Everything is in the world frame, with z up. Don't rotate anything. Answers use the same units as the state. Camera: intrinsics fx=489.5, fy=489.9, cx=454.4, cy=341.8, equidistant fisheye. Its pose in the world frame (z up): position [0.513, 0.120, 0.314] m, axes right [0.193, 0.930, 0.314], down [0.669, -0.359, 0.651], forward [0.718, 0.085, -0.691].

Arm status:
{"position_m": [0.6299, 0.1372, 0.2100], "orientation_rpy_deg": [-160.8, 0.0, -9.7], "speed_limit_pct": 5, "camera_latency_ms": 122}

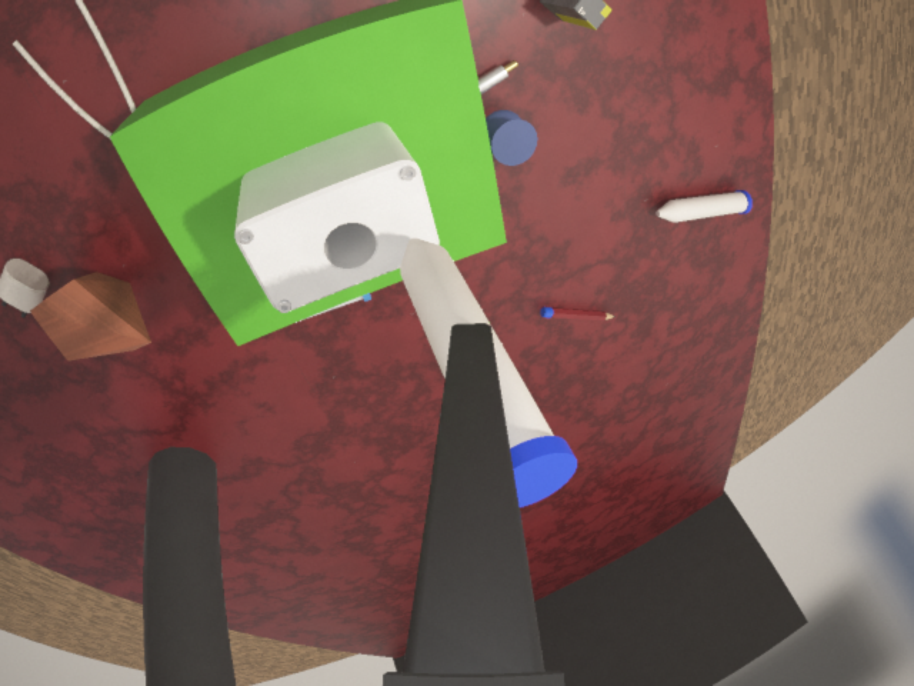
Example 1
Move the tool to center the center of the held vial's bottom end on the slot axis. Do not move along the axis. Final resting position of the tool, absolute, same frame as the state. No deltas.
[0.6237, 0.1110, 0.2100]

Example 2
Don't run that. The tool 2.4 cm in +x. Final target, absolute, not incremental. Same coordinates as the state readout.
[0.6539, 0.1372, 0.2100]
